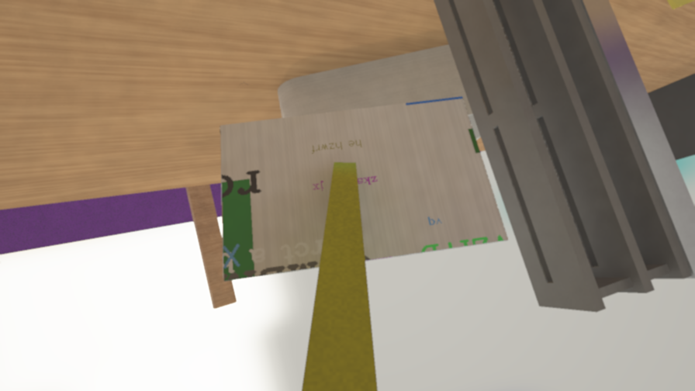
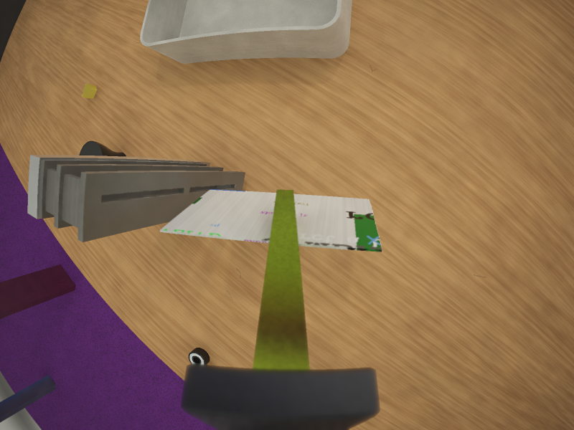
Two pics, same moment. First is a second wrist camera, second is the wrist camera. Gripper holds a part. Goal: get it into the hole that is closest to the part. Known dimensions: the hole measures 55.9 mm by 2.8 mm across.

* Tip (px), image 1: [483, 162]
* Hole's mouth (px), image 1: [521, 202]
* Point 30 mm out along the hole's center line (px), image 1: [444, 224]
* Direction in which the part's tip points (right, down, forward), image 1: [0.99, -0.13, 0.06]
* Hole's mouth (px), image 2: [148, 194]
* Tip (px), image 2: [188, 207]
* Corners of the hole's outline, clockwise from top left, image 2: [102, 195], [184, 188], [183, 193], [101, 202]
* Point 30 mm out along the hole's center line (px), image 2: [202, 210]
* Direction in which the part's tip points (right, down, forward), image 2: [-0.99, -0.07, 0.15]
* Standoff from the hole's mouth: 12 mm
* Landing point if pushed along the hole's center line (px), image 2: [169, 201]
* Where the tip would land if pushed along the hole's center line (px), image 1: [514, 155]

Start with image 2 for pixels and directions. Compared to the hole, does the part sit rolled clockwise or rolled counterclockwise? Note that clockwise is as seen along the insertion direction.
Counterclockwise

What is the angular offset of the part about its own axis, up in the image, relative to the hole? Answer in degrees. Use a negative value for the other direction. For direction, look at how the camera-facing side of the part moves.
-14

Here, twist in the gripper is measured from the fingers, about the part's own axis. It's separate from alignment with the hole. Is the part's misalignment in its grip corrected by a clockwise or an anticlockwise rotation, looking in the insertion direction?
Anticlockwise

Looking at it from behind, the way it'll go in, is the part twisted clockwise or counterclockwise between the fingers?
clockwise

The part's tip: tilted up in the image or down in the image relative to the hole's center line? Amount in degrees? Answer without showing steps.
11° down

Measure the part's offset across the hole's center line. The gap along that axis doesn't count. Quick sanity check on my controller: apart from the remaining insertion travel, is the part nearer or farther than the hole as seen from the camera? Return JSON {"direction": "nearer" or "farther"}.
{"direction": "farther"}

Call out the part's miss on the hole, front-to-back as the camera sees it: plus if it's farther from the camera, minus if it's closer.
+17 mm

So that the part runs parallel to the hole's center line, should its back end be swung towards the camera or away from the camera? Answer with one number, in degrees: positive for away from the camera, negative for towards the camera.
-5
